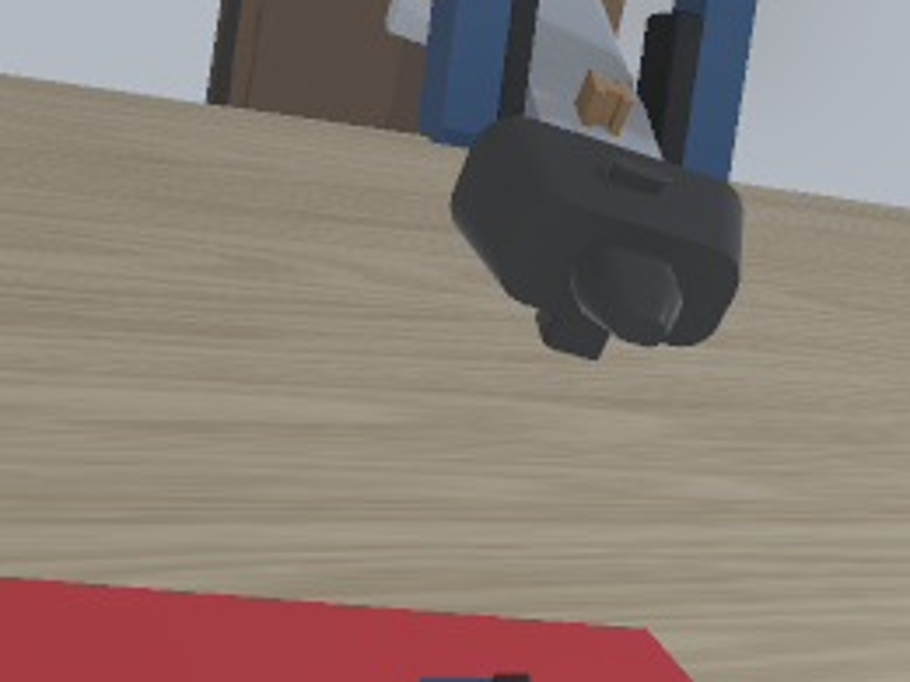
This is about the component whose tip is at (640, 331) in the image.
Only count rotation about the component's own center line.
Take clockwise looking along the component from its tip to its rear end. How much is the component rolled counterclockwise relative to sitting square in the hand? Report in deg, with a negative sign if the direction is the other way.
-6

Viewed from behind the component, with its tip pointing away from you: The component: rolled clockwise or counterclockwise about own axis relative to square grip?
counterclockwise
